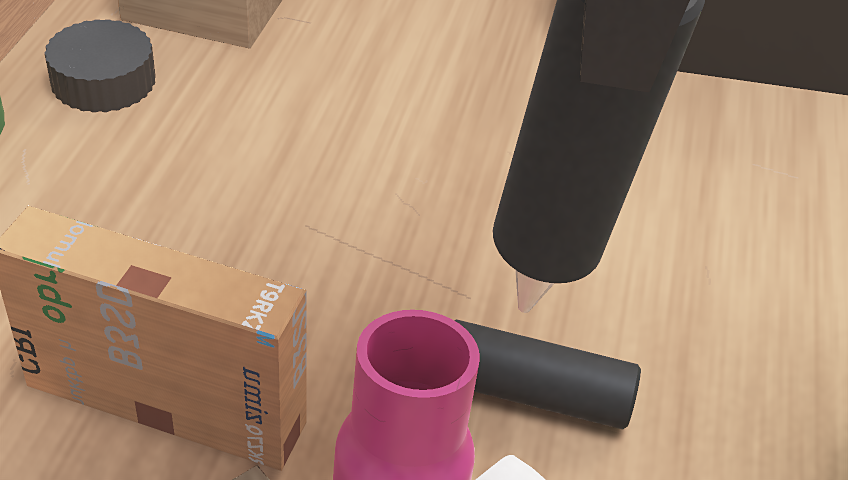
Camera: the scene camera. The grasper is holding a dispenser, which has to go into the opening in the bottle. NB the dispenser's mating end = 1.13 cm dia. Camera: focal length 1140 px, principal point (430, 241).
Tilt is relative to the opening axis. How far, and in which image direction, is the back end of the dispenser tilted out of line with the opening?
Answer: 4° to the right
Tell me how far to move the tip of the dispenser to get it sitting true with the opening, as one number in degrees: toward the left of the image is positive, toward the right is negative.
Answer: -4°
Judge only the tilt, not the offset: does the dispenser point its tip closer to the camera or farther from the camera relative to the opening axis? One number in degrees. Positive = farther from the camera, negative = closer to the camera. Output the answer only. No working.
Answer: 10
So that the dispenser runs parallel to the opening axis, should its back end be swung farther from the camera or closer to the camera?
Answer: Farther
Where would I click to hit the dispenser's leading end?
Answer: (524, 307)
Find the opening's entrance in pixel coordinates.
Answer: (418, 351)
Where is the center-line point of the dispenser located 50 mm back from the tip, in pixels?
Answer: (595, 99)
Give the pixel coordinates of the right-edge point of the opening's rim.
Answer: (469, 360)
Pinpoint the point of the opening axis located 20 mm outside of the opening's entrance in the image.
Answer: (429, 269)
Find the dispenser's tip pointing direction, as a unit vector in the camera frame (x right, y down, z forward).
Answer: [-0.14, 0.64, 0.76]
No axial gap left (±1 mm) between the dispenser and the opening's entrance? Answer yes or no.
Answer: No
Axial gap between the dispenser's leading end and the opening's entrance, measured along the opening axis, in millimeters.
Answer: 14.2 mm
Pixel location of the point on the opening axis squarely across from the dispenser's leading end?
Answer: (426, 294)
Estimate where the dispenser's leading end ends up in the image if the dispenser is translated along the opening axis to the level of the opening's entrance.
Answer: (512, 364)
